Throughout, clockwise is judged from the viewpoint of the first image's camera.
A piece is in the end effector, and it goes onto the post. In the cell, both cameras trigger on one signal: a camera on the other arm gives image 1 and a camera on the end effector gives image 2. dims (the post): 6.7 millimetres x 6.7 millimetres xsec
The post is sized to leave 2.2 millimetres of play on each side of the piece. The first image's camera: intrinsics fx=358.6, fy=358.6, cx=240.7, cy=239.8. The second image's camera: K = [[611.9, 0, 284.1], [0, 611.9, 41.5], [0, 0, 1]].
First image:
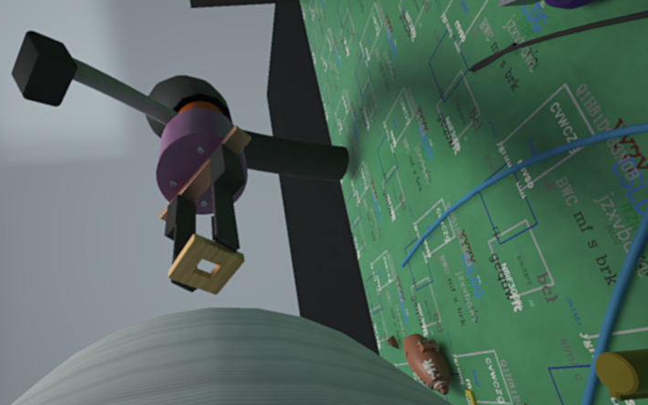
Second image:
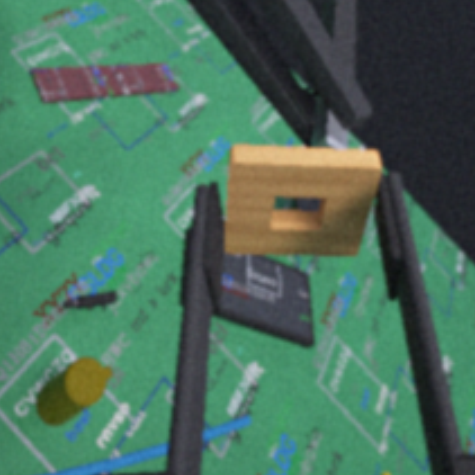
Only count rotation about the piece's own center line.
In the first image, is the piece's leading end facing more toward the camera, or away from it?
Toward
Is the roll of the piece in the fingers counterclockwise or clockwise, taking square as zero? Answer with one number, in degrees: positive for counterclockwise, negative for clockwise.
8
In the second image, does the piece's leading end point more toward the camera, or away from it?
Away
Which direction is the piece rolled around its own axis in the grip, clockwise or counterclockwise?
Counterclockwise
